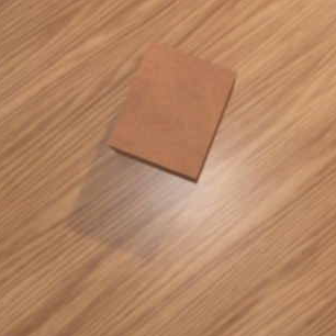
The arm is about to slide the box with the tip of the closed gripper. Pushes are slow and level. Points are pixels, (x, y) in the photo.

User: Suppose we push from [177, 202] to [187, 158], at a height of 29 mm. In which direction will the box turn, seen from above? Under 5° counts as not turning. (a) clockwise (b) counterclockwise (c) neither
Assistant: b
